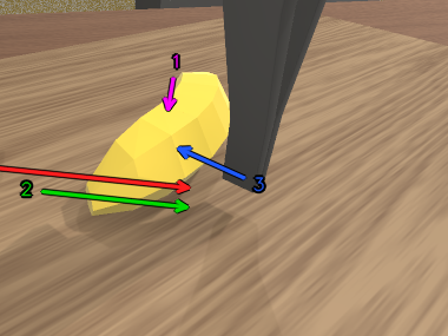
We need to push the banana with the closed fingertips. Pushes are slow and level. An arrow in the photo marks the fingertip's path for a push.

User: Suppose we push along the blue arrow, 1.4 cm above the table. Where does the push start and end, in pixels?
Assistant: From (243, 177) to (179, 148)

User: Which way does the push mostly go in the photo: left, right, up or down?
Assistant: left

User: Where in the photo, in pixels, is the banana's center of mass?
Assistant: (180, 126)

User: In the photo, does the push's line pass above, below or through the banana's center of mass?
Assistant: Below it

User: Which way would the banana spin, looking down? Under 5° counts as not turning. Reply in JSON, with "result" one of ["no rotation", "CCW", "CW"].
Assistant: {"result": "CW"}
